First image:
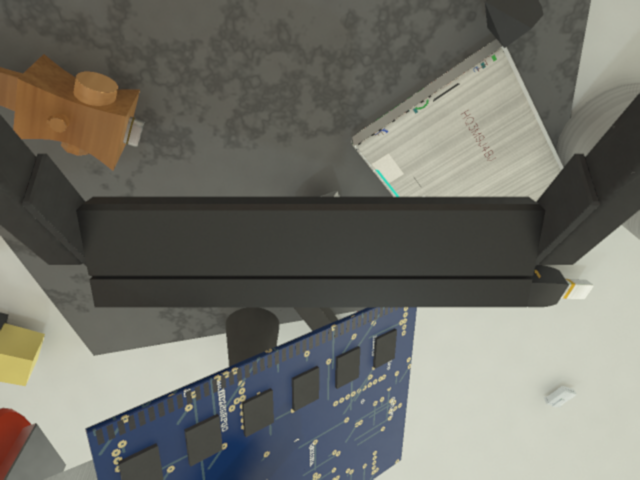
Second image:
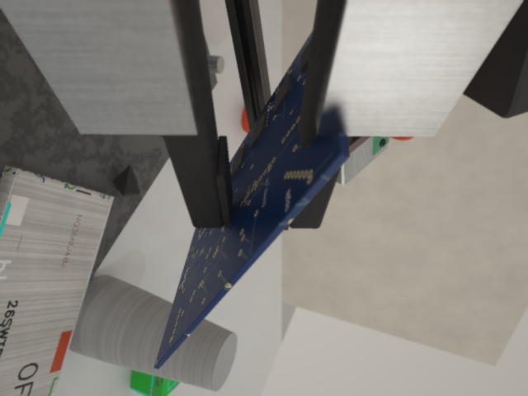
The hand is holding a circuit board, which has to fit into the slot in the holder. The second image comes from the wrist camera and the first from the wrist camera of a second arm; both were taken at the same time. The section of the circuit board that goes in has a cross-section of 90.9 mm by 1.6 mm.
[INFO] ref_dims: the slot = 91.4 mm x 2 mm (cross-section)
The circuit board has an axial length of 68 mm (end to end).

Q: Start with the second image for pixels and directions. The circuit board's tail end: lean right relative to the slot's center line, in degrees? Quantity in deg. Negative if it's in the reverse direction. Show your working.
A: Leading end at (253, 127)
50 mm back along its center line: (232, 236)
If it were straight, that would be at (237, 236)
The difference has a component of 5.0 px left
At about 3.98 px/mm, that's 5.0 / 3.98 = 1.3 mm
Its tail end leans asin(1.3 / 50) = 1° that way, so its leading end points right
Answer: -1
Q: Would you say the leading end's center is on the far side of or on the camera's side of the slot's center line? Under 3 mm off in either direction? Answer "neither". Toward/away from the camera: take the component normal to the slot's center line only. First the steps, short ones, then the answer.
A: The second image: leading end at (253, 127), slot at (258, 123)
The first image: leading end at (287, 343), slot at (310, 299)
Let g be the gap along the axis, d the offset away from the second image's camera, and s the offset to the right in the second image
s ≈ -1.2 mm
In the second image it looks 1.6 mm out along the axis: 0.53 g + 0.85 d + 0.01 s = 1.6
In the first image it looks 10.5 mm out along the axis: 0.87 g - 0.14 d + 0.47 s = 10.5
Solving: g = 11.8 mm, d = -5.5 mm
Answer: Camera's side
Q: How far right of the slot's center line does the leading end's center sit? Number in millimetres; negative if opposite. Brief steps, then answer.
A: Leading end at (253, 127), slot at (258, 123)
Gap along the axis ≈ 11.8 mm
Pushed straight in, it lands at (256, 110)
Its miss has a component of 3.3 px left
Scale that way ≈ 2.69 px/mm
Offset = 3.3 / 2.69 = 1.2 mm
Answer: -1.2
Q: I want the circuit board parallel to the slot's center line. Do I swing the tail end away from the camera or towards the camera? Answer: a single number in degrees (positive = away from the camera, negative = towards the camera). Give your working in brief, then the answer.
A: If it were straight, the circuit board would be seen about 33° from end-on
It's seen about 33° from end-on
Its tail end leans 33 - 33 = 0°
Answer: 0
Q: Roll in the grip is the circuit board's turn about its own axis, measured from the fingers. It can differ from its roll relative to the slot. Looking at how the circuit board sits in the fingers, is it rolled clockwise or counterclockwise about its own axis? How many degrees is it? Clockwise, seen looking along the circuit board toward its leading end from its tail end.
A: 28 degrees clockwise
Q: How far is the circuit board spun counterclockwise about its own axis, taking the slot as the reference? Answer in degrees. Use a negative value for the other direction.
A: -36
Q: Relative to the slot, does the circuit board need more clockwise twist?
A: No.
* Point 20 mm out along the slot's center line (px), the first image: (310, 370)
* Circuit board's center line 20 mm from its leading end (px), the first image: (288, 408)
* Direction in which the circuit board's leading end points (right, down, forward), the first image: [0.00, -0.92, -0.40]
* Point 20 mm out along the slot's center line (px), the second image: (253, 155)
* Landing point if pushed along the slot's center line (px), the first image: (286, 300)
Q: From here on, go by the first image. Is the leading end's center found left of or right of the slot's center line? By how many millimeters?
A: 5.7 mm left
